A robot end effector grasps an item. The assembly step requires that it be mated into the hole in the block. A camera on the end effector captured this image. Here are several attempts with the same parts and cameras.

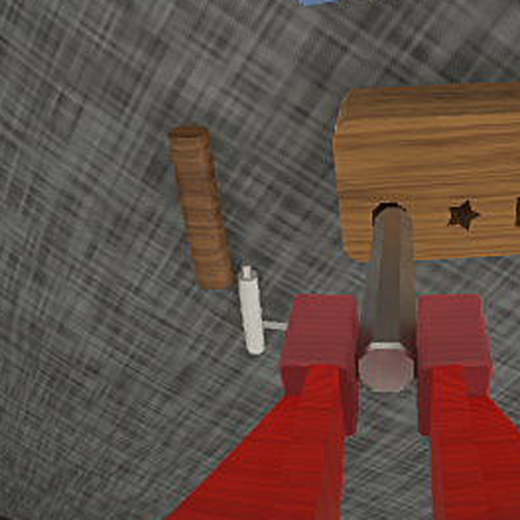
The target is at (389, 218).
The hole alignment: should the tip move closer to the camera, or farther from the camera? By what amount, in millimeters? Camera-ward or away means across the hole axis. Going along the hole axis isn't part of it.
farther, 3.9 mm
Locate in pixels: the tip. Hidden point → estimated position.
(393, 224)
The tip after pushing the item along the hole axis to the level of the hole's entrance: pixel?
(393, 207)

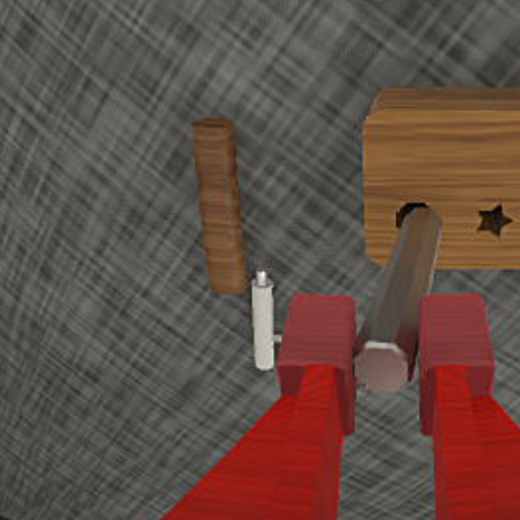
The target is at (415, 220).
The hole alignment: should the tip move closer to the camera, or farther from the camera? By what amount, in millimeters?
closer, 0.2 mm
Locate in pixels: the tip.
(423, 224)
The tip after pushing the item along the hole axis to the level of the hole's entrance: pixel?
(423, 221)

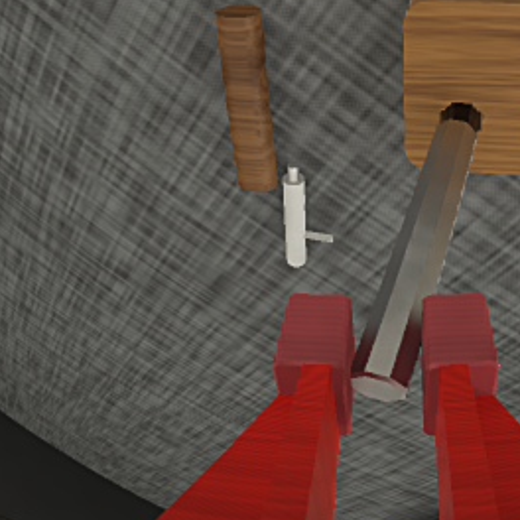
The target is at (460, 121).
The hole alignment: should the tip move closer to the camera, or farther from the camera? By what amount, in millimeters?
closer, 1.8 mm
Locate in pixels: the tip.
(456, 134)
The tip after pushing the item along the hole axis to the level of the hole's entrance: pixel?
(456, 127)

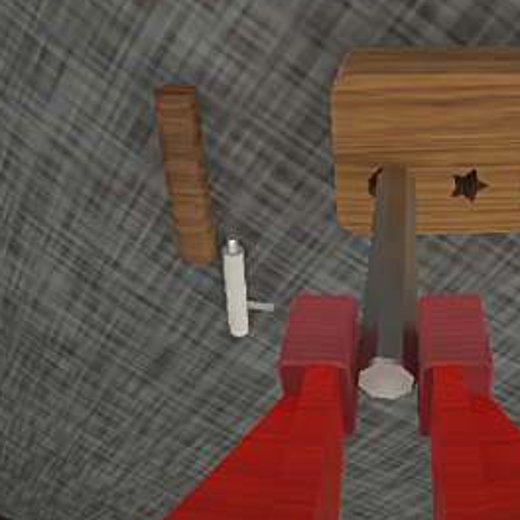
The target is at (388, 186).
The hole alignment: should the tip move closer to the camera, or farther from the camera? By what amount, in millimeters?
farther, 2.0 mm
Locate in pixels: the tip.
(395, 181)
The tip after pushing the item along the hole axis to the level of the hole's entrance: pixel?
(395, 180)

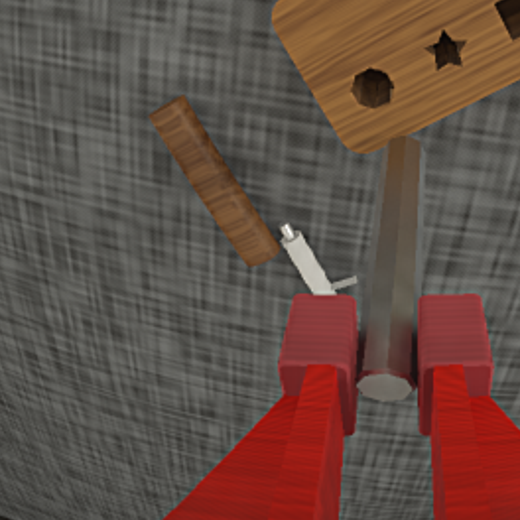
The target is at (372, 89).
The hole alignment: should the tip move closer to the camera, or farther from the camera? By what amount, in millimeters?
closer, 14.2 mm
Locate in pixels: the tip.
(404, 151)
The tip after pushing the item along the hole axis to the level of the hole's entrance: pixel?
(404, 144)

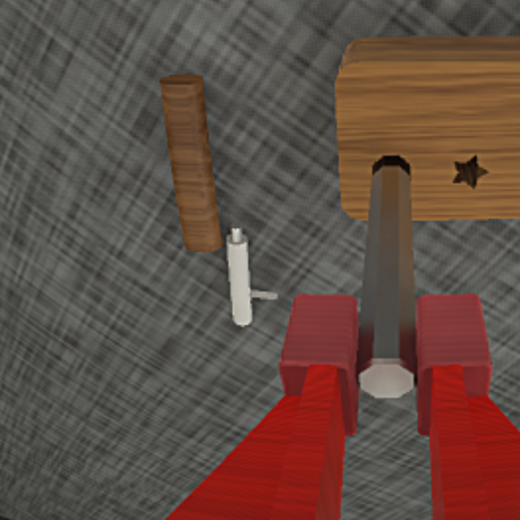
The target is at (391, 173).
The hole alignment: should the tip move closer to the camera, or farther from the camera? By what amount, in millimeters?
0.0 mm
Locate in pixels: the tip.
(391, 181)
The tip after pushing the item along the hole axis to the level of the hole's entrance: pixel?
(391, 173)

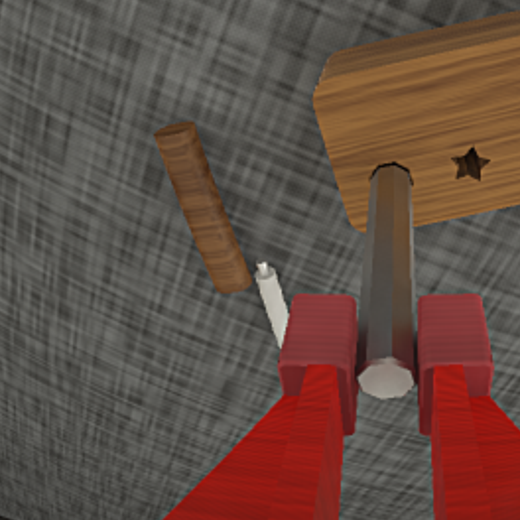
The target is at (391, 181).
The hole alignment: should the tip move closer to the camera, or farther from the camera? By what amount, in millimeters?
0.0 mm
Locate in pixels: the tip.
(391, 181)
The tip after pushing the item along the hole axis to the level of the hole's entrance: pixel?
(391, 181)

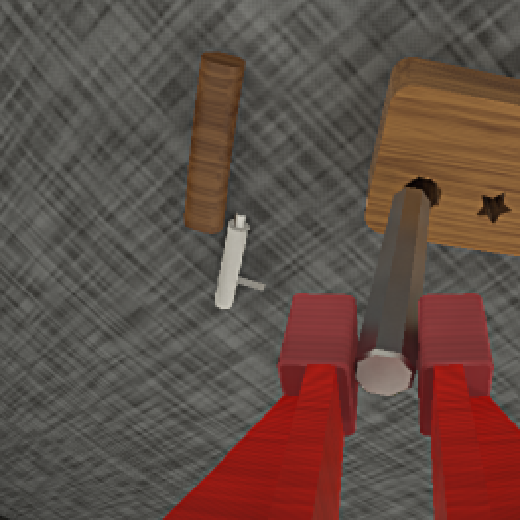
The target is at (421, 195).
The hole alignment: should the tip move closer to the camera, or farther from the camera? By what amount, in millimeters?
farther, 1.1 mm
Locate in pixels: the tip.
(411, 204)
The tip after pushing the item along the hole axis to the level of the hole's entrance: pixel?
(410, 192)
